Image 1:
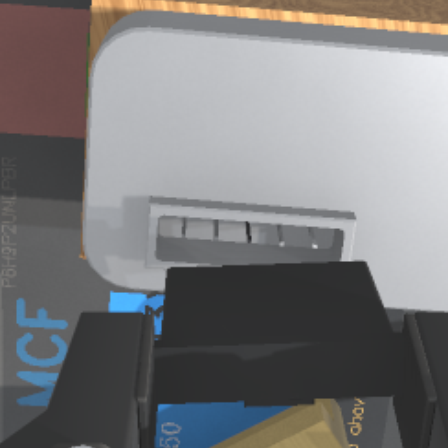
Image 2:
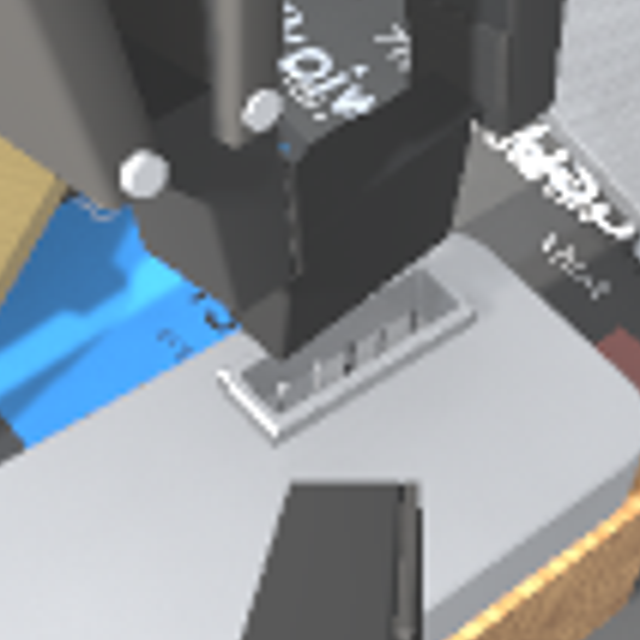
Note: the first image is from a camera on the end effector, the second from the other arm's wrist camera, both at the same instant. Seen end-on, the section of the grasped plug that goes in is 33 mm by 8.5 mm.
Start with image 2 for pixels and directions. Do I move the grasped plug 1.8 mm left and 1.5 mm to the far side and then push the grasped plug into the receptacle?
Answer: No. That move goes the wrong way. Twist the grasped plug 7 degrees clockwise, as seen from its rear end. Move the grasped plug 1.8 mm right and 1.5 mm to the far side. Then slide it straight in.
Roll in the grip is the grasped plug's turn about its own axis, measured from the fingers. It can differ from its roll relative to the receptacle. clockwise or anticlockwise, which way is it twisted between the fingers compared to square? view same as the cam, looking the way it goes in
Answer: anticlockwise
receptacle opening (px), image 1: (249, 244)
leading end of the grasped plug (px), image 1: (267, 286)
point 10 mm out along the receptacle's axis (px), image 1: (252, 270)
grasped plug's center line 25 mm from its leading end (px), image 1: (279, 369)
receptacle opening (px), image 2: (352, 338)
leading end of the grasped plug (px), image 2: (347, 279)
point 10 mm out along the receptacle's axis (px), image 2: (358, 294)
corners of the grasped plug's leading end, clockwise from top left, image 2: (235, 325), (407, 201), (452, 235), (280, 365)
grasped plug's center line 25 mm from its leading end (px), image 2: (366, 155)
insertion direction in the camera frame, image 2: [-0.13, 0.69, 0.71]
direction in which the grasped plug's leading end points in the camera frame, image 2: [-0.15, 0.67, 0.73]
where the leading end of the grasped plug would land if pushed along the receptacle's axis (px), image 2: (339, 345)
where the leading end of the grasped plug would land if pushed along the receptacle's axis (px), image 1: (262, 246)
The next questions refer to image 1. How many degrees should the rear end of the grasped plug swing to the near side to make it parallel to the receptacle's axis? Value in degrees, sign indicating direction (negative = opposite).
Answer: -1
